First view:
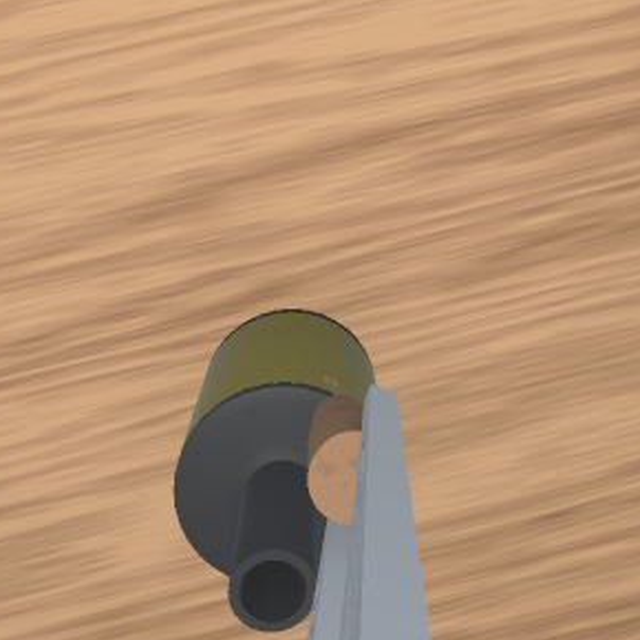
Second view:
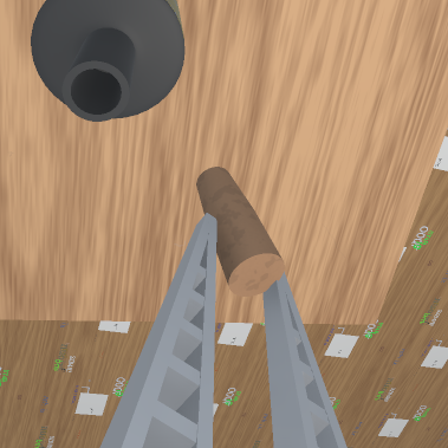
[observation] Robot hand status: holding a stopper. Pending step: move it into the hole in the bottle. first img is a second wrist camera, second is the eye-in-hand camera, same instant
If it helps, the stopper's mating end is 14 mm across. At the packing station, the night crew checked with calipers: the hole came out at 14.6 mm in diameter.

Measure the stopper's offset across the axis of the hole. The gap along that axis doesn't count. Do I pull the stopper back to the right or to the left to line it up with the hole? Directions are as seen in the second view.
left
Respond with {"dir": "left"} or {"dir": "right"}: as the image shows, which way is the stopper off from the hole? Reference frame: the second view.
{"dir": "right"}
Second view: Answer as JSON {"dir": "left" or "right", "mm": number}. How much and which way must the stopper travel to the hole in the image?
{"dir": "left", "mm": 35}
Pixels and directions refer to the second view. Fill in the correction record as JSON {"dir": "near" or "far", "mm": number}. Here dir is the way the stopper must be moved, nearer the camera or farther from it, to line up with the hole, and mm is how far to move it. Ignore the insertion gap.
{"dir": "near", "mm": 27}
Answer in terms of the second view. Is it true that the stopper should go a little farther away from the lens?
No
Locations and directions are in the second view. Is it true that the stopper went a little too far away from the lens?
Yes
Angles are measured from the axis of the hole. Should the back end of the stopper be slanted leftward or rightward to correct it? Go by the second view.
It should be slanted leftward.
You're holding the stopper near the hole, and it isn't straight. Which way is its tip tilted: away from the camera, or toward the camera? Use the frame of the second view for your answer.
toward
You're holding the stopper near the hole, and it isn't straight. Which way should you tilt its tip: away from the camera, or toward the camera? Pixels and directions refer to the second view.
away
